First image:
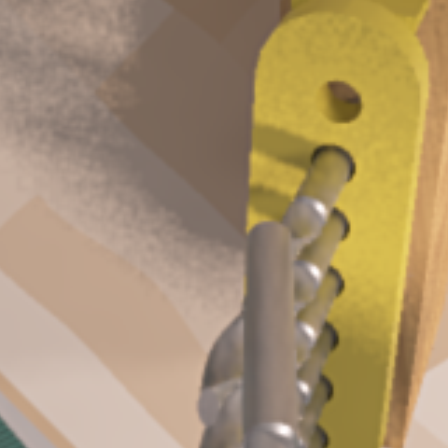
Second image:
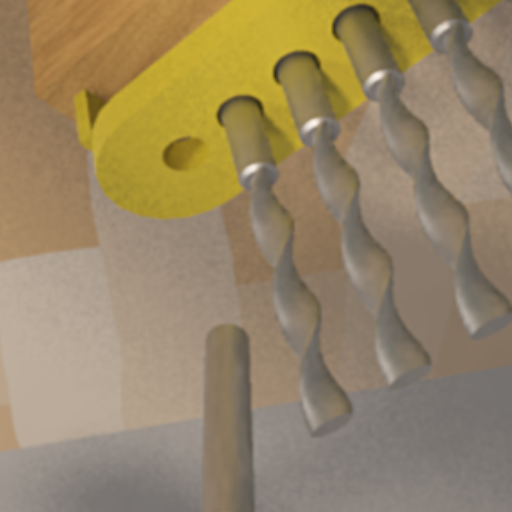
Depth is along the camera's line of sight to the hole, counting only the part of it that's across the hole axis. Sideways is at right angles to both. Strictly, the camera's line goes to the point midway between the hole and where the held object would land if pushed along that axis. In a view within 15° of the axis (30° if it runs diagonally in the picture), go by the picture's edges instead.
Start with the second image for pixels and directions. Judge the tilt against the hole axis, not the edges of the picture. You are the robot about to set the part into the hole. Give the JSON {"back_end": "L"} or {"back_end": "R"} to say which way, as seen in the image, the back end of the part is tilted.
{"back_end": "L"}
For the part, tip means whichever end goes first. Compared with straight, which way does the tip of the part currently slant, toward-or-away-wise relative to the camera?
Away from the camera
